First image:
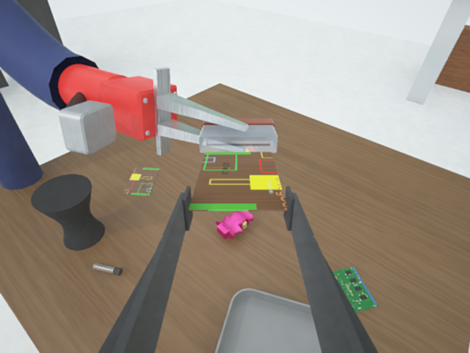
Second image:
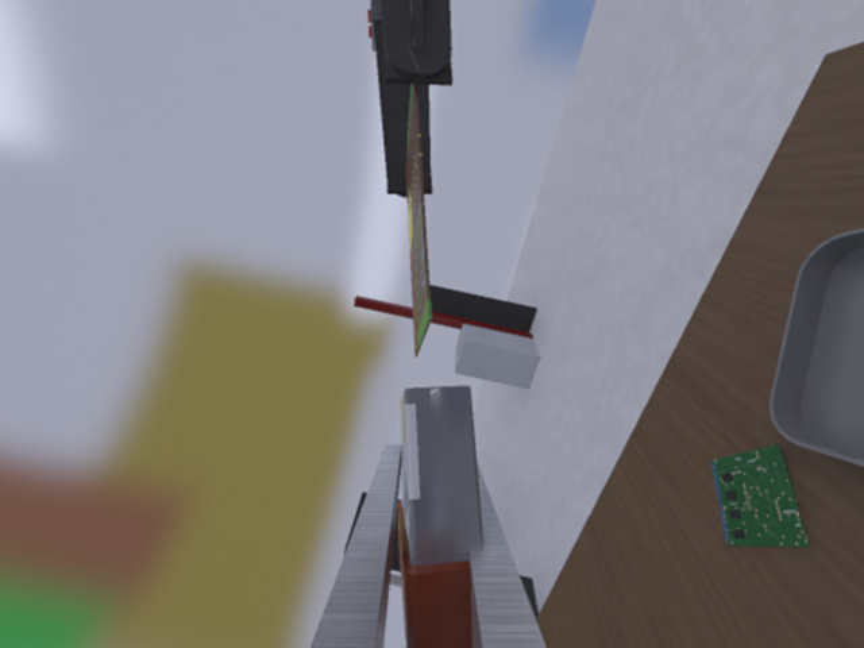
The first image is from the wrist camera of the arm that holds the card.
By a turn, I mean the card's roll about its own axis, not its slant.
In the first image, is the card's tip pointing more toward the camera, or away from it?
away
